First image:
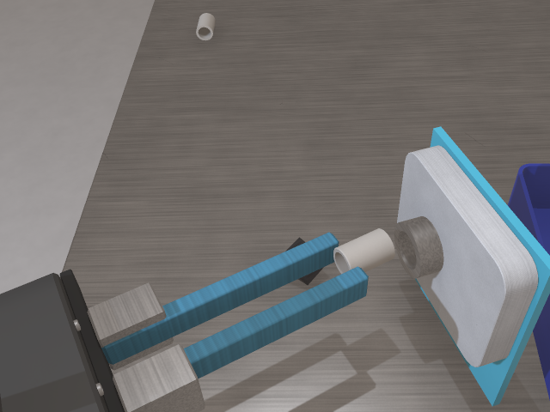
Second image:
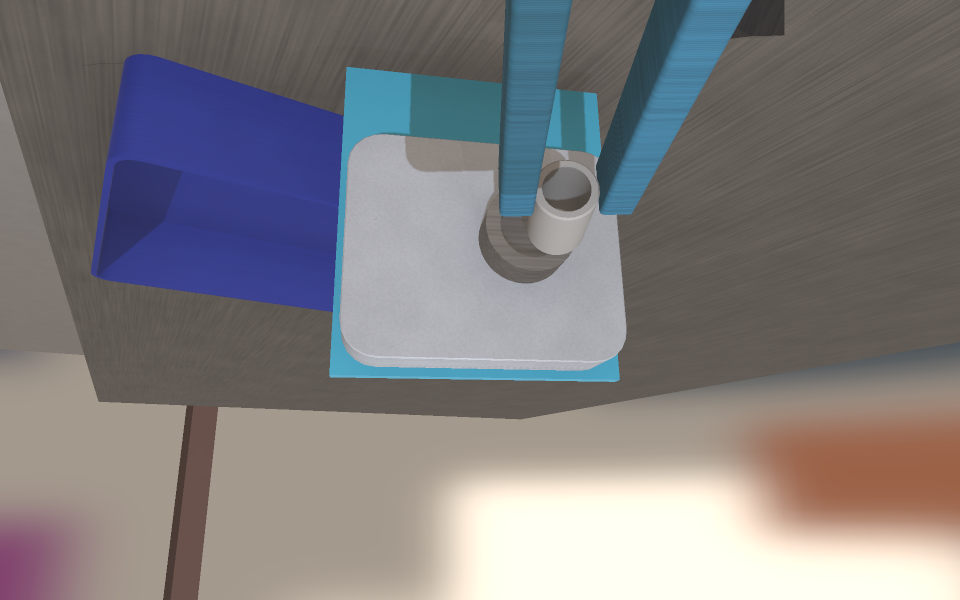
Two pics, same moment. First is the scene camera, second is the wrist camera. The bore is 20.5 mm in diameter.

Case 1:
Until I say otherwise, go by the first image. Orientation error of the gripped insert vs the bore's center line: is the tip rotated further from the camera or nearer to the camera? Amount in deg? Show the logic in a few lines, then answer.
If it were straight, the gripped insert would be seen about 71° from end-on
It's seen about 64° from end-on
Its back end leans 71 - 64 = 7° nearer to the camera, so its tip points further from the camera
So: 7° further

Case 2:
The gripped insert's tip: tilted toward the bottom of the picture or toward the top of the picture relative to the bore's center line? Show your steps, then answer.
Tip at (384, 244)
20 mm back along its center line: (351, 259)
If it were straight, that would be at (347, 254)
The difference has a component of 6.0 px toward the bottom of the picture
At about 2.02 px/mm, that's 6.0 / 2.02 = 3.0 mm
Its back end leans asin(3.0 / 20) = 9° that way, so its tip points toward the top of the picture
So: up

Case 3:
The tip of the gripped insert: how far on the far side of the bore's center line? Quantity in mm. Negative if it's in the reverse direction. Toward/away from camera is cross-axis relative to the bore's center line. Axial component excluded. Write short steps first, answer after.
The first image: tip at (384, 244), bore at (406, 250)
The second image: tip at (555, 227), bore at (532, 226)
Let g be the gap along the axis, d the offset away from the first image's camera, and s the offset downward in the first image
s ≈ -6.1 mm
In the first image it looks 9.6 mm out along the axis: 0.94 g + 0.35 d = 9.6
In the second image it looks 3.4 mm out along the axis: 0.47 g + 0.88 d + 0.06 s = 3.4
Solving: g = 10.8 mm, d = -1.5 mm
So: -1.5

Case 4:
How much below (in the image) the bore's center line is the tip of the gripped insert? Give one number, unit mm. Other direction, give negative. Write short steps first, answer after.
Tip at (384, 244), bore at (406, 250)
Gap along the axis ≈ 10.8 mm
Pushed straight in, it lands at (404, 238)
Its miss has a component of 12.1 px toward the top of the picture
Scale that way ≈ 1.97 px/mm
Offset = 12.1 / 1.97 = 6.1 mm
So: -6.1
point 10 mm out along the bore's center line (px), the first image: (388, 255)
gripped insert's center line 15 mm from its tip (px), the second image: (561, 206)
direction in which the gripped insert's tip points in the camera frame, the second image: [0.01, 0.28, 0.96]
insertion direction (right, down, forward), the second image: [-0.19, 0.28, 0.94]
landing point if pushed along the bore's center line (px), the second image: (545, 241)
